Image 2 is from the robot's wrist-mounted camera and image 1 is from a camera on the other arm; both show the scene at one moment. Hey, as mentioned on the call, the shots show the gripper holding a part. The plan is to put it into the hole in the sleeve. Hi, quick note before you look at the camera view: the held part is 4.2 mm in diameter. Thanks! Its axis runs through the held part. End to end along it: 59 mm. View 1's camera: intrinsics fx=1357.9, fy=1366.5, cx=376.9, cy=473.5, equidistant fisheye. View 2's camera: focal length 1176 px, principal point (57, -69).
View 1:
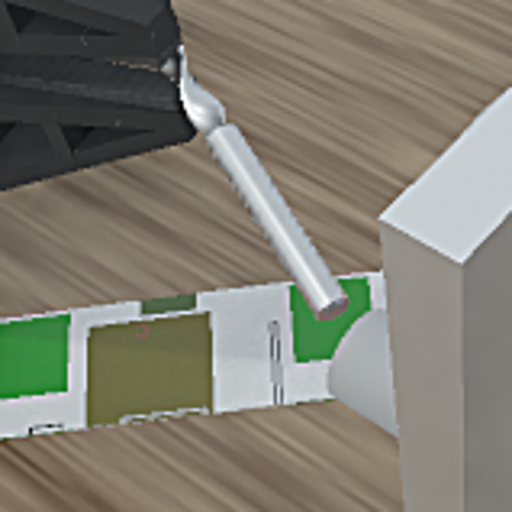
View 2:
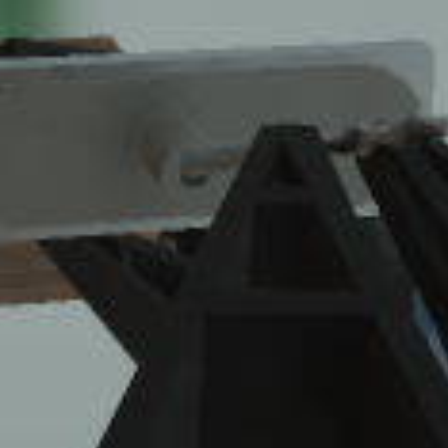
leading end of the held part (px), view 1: (334, 312)
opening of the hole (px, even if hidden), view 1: (358, 353)
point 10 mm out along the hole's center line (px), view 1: (286, 309)
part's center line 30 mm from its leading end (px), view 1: (206, 113)
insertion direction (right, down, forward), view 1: [0.78, 0.51, -0.36]
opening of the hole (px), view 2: (194, 174)
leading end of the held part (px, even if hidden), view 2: (190, 163)
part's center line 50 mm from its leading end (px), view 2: (401, 131)
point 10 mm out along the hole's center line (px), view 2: (212, 195)
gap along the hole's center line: 6.9 mm
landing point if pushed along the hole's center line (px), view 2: (178, 150)
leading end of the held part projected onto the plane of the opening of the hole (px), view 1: (384, 342)
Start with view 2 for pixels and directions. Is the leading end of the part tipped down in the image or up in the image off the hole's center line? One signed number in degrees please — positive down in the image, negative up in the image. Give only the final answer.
+20.1
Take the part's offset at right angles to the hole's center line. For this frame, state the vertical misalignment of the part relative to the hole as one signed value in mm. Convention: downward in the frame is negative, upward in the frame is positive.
+4.0 mm
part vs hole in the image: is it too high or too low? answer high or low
high
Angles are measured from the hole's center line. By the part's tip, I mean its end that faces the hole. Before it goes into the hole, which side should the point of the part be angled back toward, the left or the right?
It should be angled back toward the right.
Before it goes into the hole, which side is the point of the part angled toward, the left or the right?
It's angled toward the left.
